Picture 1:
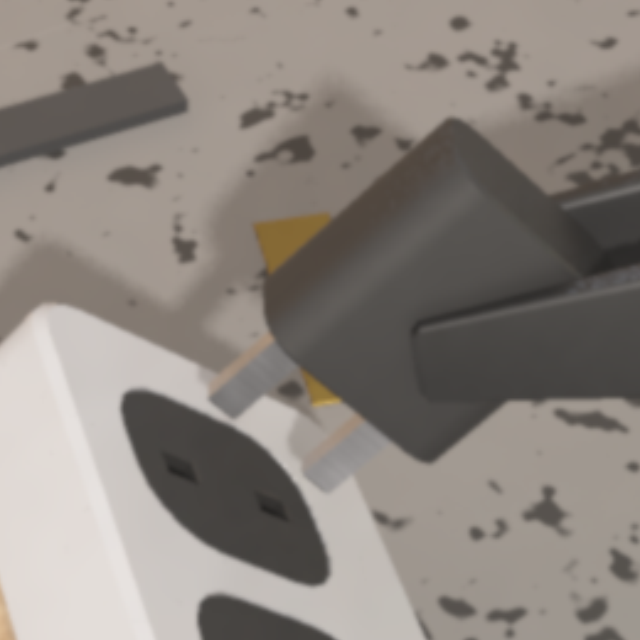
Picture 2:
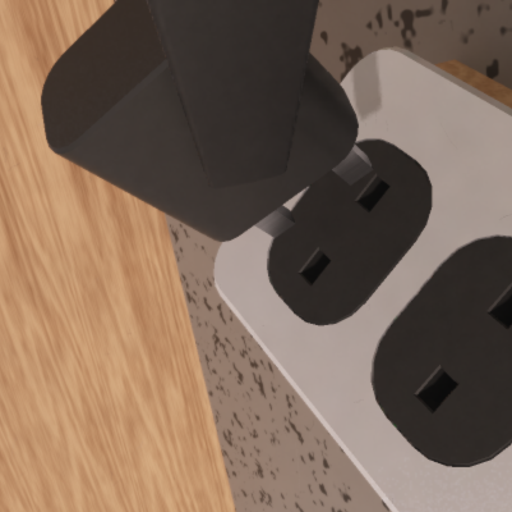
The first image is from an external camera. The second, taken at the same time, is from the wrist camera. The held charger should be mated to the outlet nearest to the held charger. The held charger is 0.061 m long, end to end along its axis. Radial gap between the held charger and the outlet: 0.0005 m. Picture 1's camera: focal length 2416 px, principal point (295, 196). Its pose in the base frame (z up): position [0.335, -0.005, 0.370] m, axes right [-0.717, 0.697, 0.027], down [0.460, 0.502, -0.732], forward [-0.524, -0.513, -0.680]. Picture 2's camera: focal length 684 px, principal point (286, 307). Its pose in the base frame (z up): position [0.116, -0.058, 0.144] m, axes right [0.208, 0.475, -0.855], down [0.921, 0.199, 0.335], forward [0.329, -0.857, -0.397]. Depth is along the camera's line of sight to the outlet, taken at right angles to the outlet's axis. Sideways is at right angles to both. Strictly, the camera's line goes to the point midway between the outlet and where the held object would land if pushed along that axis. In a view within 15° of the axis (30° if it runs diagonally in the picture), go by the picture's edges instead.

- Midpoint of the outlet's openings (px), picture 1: (227, 486)
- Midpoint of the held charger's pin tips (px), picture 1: (266, 441)
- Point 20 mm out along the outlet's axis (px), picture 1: (309, 409)
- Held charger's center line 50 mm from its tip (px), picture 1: (485, 254)
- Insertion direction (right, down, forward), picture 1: [-0.68, 0.66, 0.33]
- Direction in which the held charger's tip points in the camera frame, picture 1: [-0.71, 0.63, 0.32]
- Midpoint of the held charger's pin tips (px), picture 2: (321, 199)
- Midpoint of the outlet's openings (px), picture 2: (343, 230)
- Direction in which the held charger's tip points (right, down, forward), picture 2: [0.57, 0.28, 0.77]
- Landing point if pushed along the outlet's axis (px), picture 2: (341, 213)
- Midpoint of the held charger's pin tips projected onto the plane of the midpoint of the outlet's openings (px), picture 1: (232, 473)
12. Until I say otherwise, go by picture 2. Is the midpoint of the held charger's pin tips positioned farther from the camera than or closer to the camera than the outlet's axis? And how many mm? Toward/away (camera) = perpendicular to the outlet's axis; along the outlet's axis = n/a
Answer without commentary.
Farther, 3.5 mm
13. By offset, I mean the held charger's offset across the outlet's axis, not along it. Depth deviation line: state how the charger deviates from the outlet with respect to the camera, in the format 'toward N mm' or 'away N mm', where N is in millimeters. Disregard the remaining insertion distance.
away 3.5 mm
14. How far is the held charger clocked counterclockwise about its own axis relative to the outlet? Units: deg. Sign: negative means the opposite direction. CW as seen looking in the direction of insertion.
-21
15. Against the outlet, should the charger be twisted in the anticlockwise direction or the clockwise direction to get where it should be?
anticlockwise
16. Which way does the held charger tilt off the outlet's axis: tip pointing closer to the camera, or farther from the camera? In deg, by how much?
Farther, 2°
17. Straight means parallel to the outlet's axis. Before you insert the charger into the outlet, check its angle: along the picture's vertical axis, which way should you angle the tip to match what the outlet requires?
Up
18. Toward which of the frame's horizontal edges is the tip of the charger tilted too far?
Toward the bottom edge
